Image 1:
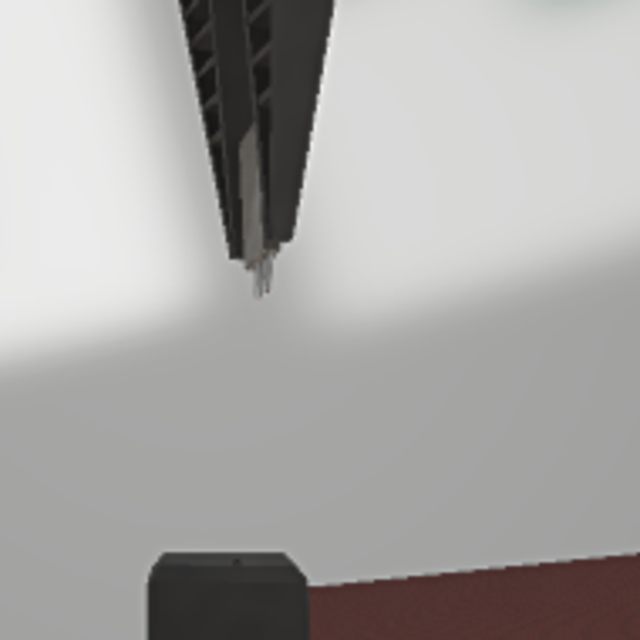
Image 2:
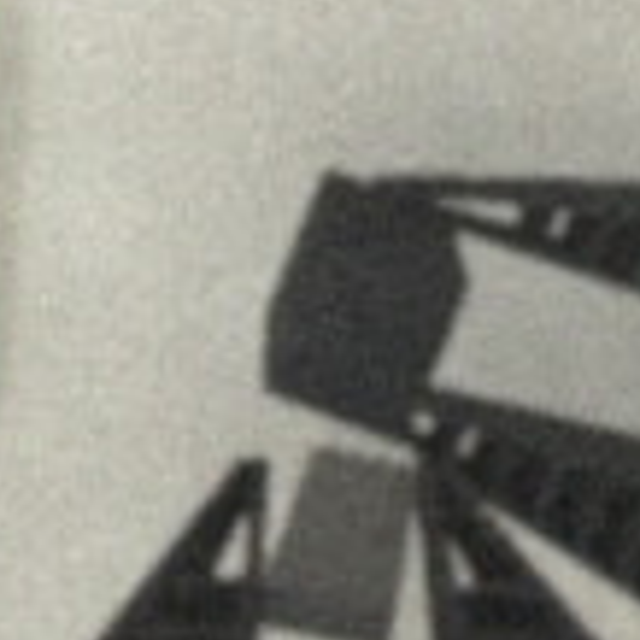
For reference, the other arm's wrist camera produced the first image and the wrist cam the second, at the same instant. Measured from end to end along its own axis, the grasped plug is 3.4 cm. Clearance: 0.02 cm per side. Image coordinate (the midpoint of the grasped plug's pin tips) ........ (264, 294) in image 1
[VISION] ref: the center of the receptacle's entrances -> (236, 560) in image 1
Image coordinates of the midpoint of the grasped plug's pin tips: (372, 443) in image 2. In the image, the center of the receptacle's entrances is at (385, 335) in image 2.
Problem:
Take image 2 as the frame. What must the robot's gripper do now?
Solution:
Swing the grasped plug's rear end 9° right and 3° away from the camera, pivoting on its tip. Turn it 15° clockwise, as seen from its rear end. Move the grasped plug 3 mm right and 8 mm away from the camera. Then push it straight in.
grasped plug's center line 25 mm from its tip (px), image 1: (258, 173)
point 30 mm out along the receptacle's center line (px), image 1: (236, 378)
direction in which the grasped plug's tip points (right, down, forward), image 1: [0.02, 0.93, -0.37]
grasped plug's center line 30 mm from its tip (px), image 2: (331, 596)
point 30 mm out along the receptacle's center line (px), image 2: (397, 440)
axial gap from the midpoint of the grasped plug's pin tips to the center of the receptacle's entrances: 46 mm
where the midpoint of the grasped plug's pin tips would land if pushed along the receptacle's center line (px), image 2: (358, 281)
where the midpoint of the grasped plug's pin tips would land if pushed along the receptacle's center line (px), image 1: (266, 556)

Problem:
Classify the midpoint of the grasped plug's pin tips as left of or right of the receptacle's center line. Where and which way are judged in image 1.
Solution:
right
